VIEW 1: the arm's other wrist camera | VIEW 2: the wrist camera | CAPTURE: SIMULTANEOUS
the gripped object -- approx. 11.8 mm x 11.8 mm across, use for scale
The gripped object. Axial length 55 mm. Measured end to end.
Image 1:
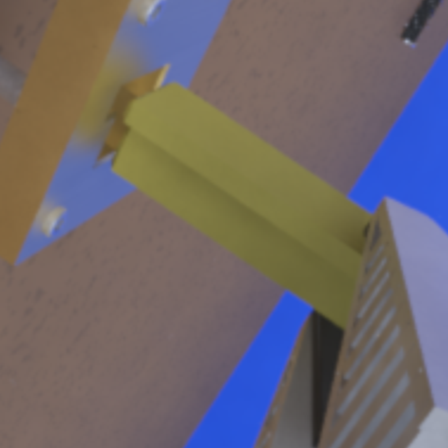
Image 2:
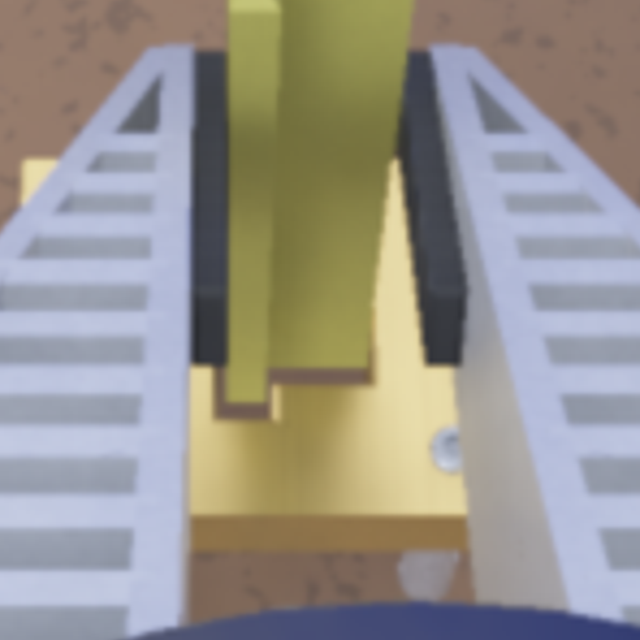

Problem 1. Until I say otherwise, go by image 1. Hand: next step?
It's lined up and straight, so slide it straight in.
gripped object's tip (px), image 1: (132, 125)
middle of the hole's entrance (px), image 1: (126, 118)
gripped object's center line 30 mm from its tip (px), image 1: (322, 253)
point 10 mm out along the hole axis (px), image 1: (188, 161)
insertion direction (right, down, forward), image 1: [-0.82, -0.56, 0.06]
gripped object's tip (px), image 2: (295, 343)
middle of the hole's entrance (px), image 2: (294, 347)
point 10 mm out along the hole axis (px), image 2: (298, 289)
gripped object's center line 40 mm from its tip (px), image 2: (313, 67)
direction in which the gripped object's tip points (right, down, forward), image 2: [0.00, 0.56, 0.83]
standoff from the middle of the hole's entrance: 1.3 mm
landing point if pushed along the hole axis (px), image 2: (294, 350)
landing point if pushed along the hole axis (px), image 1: (124, 119)
